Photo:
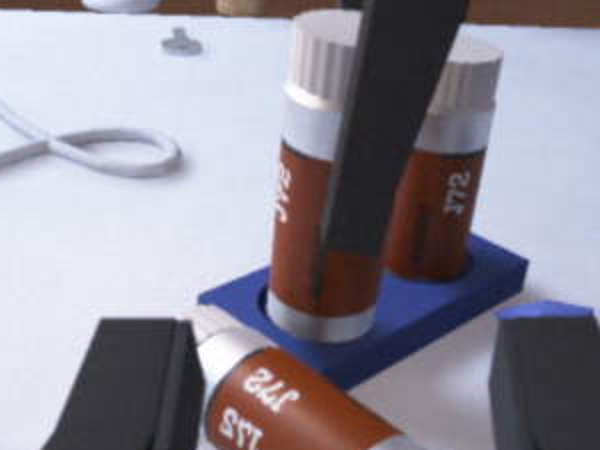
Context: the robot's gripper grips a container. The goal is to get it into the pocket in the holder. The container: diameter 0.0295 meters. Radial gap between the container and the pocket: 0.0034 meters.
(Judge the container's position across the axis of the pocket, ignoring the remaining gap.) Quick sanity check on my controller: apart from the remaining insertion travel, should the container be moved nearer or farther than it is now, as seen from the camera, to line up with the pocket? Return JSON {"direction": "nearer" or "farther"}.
{"direction": "farther"}

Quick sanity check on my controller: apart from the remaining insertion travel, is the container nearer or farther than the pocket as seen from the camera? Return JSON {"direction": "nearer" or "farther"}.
{"direction": "nearer"}

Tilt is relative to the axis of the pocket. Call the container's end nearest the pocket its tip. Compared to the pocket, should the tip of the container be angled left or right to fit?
Right.

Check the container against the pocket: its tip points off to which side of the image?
Left
